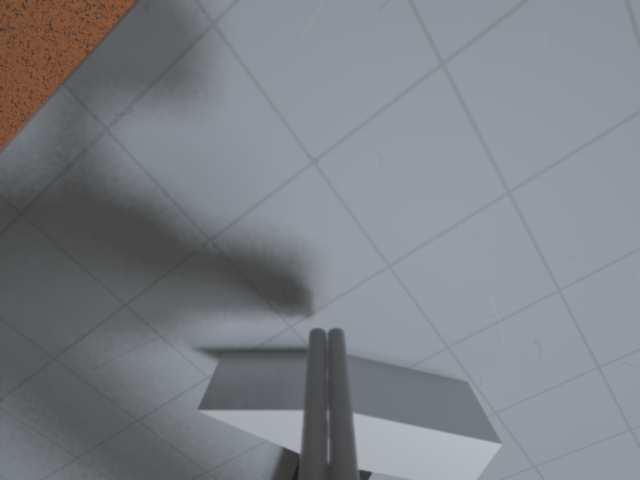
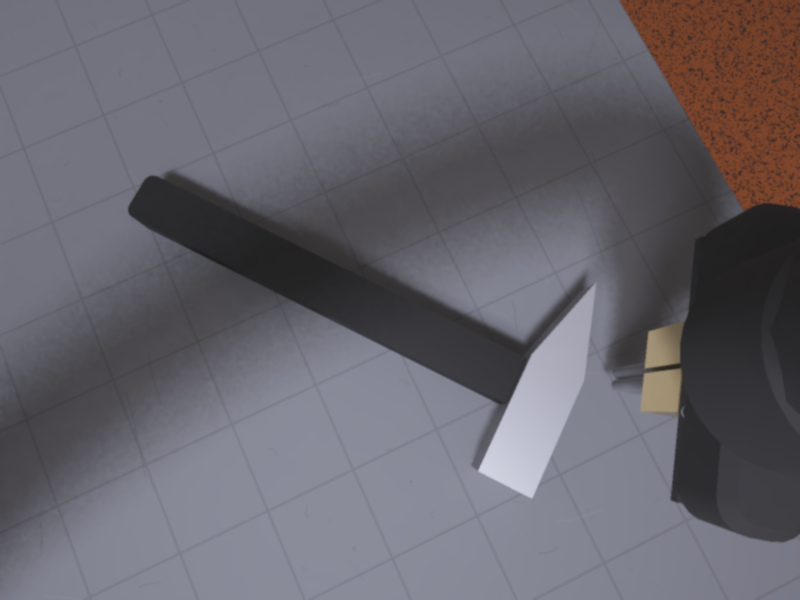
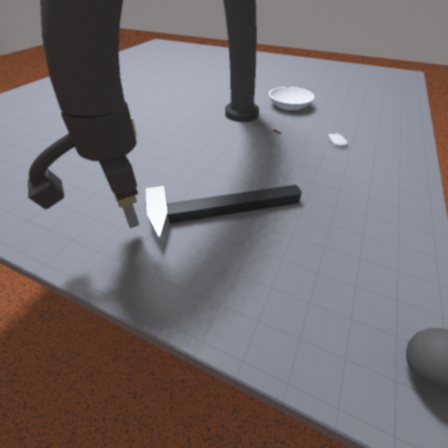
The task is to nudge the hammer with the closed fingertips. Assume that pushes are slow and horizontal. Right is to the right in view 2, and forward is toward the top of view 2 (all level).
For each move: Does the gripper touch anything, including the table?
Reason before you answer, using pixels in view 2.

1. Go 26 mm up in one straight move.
Path of the gripper's tip: (625, 381) to (646, 378)
Height above the table: 21 mm to 47 mm
Nothing is in the way.
Answer: No
